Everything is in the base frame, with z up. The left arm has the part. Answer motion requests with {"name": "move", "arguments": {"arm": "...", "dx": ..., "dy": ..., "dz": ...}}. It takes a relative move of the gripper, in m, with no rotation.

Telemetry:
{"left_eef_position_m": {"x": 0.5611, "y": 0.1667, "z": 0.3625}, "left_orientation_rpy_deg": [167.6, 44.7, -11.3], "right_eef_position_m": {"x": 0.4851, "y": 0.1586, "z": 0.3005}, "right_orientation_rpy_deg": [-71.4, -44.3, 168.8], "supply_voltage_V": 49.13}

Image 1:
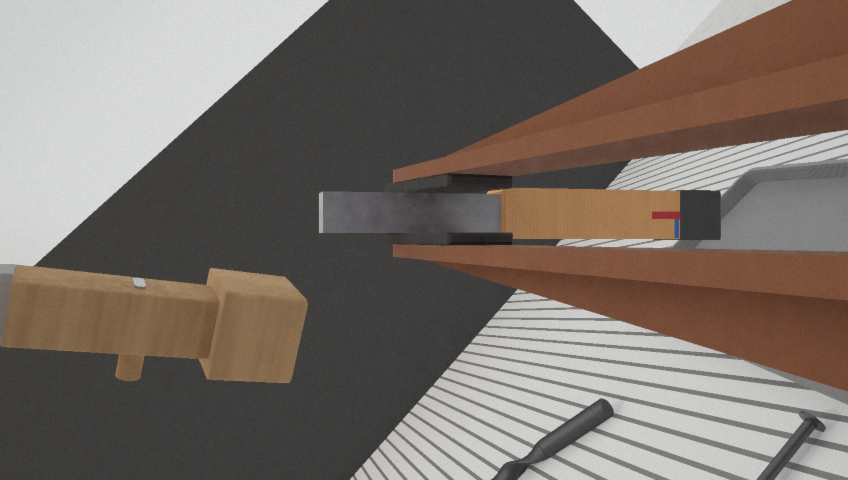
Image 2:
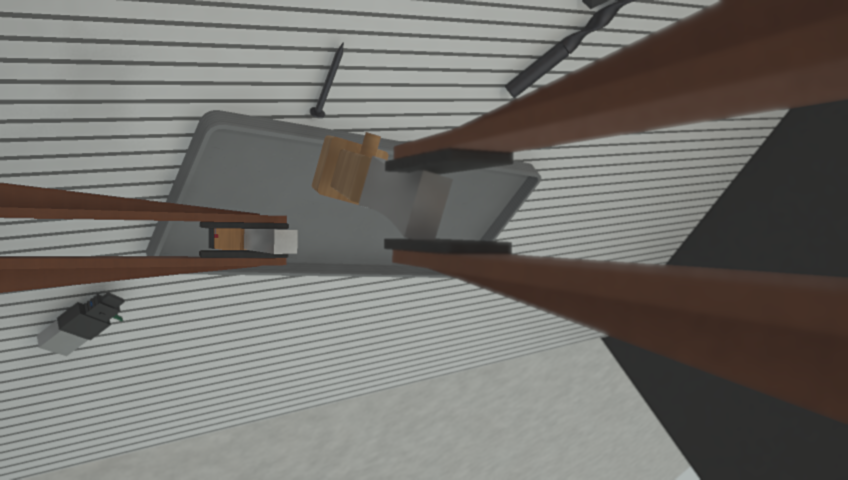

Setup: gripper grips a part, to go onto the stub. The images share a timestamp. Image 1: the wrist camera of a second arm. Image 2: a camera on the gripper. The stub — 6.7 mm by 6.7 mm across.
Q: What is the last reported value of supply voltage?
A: 49.13 V
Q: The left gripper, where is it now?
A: {"x": 0.5611, "y": 0.1667, "z": 0.3625}
